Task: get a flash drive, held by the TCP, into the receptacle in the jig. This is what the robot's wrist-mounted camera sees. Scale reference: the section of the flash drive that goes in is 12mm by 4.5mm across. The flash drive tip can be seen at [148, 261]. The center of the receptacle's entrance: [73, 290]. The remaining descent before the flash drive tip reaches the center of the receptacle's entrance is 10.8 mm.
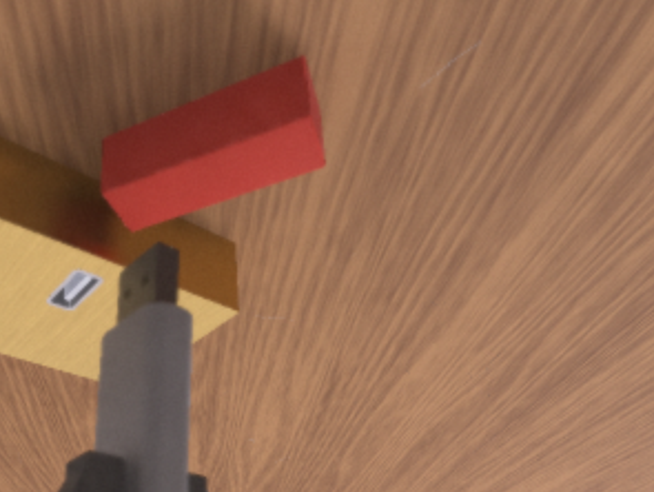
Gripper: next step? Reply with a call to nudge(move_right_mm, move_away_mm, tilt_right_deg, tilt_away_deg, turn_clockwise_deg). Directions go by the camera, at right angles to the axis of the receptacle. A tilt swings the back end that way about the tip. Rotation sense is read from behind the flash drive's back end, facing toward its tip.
nudge(-14.0, 25.3, 3, -4, 0)
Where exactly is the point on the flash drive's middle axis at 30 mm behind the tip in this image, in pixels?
[140, 428]
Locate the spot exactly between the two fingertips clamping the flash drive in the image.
[138, 469]
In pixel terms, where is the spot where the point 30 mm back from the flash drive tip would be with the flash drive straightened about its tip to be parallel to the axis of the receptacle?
[149, 424]
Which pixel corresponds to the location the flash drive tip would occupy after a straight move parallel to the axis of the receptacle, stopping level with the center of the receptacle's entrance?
[148, 208]
